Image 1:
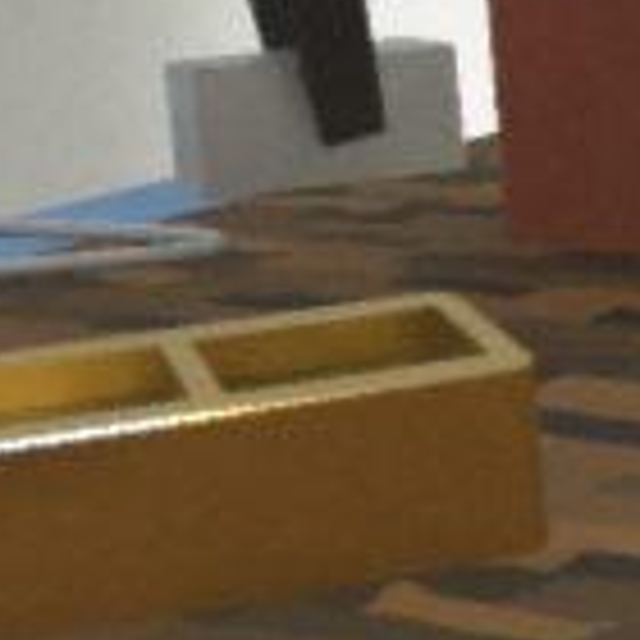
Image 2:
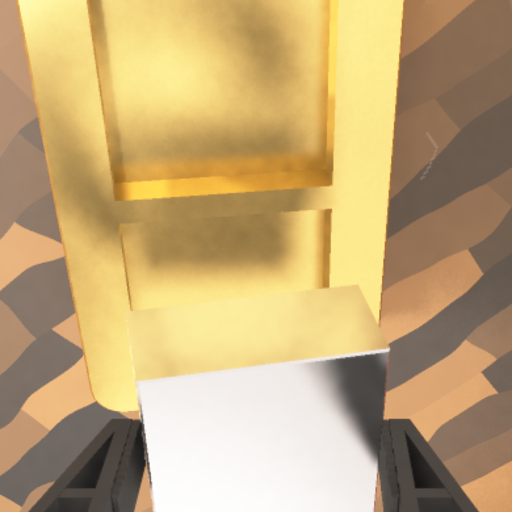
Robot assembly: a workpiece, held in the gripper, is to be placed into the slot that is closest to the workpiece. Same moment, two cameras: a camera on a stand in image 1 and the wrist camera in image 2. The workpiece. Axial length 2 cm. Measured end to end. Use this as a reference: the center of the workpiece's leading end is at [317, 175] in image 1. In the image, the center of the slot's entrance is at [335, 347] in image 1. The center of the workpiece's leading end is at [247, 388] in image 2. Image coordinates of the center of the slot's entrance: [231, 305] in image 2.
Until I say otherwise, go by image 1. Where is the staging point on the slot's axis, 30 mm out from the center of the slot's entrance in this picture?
[319, 166]

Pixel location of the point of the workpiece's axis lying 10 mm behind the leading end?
[311, 114]

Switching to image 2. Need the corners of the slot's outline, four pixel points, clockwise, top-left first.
[118, 224], [331, 208], [326, 374], [142, 392]

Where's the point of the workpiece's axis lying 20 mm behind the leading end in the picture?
[268, 459]

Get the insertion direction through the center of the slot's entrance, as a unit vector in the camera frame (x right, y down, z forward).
[-0.16, -0.66, 0.73]

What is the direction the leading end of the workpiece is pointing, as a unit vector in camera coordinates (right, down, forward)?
[-0.23, -0.65, 0.72]

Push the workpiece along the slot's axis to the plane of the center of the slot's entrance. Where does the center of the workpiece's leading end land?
[231, 303]

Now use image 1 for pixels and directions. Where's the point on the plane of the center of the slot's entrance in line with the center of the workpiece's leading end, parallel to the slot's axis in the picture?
[332, 347]

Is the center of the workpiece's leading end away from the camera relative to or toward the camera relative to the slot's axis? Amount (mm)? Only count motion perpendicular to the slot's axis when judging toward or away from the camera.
toward, 0.1 mm

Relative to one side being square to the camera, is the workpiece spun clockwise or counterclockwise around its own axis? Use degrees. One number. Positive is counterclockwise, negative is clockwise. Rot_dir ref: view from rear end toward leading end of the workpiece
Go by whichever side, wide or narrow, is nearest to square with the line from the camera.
9

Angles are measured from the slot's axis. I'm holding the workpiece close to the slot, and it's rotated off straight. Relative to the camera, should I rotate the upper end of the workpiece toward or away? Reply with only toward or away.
toward

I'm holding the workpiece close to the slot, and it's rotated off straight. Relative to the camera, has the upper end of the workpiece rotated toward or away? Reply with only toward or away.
away

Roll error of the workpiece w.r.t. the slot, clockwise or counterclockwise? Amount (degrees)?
0°

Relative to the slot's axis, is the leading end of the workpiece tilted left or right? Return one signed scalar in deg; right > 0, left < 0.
1

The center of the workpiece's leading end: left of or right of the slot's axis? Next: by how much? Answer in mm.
left, 0.5 mm

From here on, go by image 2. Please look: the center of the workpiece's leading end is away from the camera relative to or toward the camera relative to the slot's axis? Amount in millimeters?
toward, 0.5 mm
